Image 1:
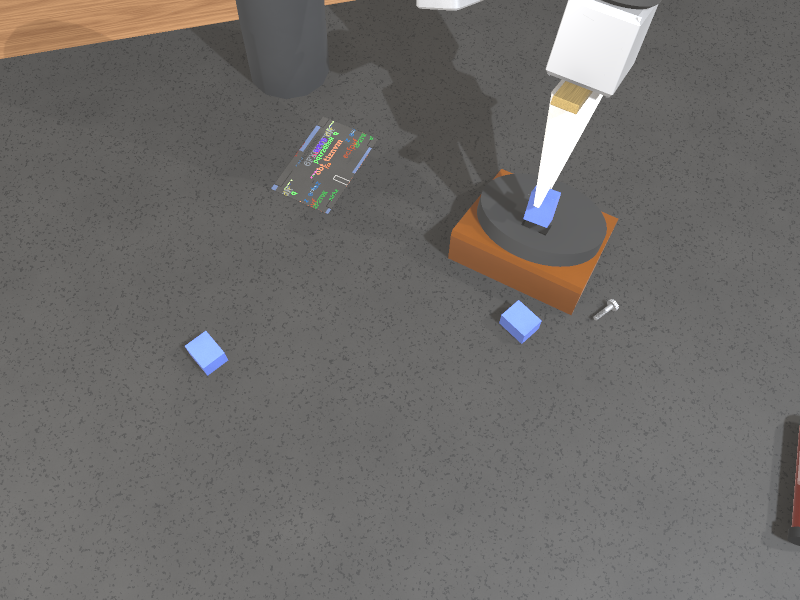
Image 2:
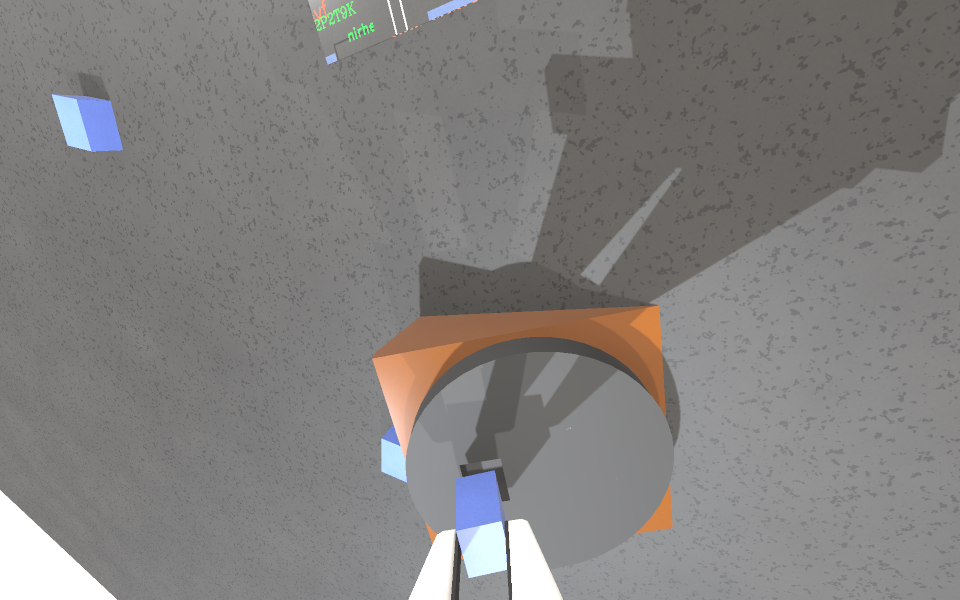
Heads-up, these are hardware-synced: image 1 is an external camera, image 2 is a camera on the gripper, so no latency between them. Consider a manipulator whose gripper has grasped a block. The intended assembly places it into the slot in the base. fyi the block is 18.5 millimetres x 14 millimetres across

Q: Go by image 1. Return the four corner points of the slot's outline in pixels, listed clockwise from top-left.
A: (527, 214), (552, 225), (545, 235), (520, 224)
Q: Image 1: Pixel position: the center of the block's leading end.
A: (537, 219)
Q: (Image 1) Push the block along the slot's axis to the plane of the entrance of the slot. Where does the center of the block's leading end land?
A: (535, 225)
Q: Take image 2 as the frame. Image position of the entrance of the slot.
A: (485, 483)
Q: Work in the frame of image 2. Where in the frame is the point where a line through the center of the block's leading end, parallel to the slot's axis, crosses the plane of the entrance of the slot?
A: (480, 483)
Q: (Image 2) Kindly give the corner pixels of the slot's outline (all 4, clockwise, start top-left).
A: (459, 465), (500, 458), (510, 500), (470, 506)
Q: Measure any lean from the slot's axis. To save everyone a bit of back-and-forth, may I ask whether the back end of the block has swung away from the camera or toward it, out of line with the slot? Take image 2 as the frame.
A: Toward
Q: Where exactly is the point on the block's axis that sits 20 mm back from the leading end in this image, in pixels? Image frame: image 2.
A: (484, 541)
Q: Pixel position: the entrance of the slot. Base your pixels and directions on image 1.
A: (536, 225)
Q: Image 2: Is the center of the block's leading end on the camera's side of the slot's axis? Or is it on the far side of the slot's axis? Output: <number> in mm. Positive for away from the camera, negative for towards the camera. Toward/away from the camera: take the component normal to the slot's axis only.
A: 0.0
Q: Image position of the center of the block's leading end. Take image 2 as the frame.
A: (480, 495)
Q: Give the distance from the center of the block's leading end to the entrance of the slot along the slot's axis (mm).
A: 6.1 mm
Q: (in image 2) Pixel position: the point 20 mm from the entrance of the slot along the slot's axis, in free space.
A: (485, 528)
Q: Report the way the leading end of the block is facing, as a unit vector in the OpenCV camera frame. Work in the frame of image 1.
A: [-0.16, 0.78, 0.61]
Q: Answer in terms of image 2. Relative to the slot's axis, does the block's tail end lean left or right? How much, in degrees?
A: Right, 3°
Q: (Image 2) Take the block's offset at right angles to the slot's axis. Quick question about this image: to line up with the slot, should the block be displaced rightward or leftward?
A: It should be displaced rightward.
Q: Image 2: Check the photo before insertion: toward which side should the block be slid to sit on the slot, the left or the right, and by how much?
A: The right, 1.7 mm
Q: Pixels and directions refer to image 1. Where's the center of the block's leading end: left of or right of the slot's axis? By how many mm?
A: Left, 0.6 mm
